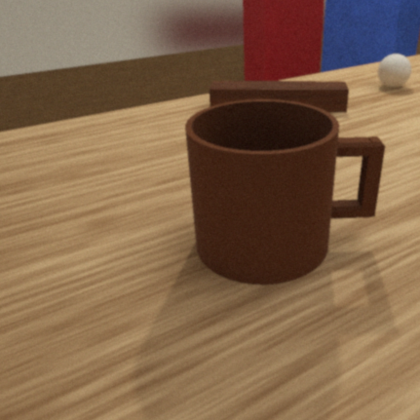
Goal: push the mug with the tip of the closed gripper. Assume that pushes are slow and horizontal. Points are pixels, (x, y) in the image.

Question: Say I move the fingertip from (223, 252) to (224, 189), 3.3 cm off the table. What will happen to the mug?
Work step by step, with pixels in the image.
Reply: In the image, it goes mostly up.
The center of mass is at (271, 196).
The push's line passes left of the center of mass.
Pushing up, left of the center of mass, turns it clockwise.
Answer: It slides, and turns clockwise by about 45° (seen from above).
